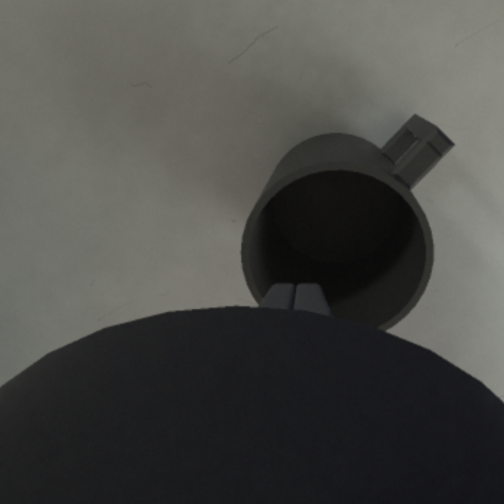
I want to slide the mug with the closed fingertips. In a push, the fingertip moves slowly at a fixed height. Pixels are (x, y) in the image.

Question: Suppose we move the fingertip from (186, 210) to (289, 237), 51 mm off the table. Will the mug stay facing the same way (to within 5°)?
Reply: No
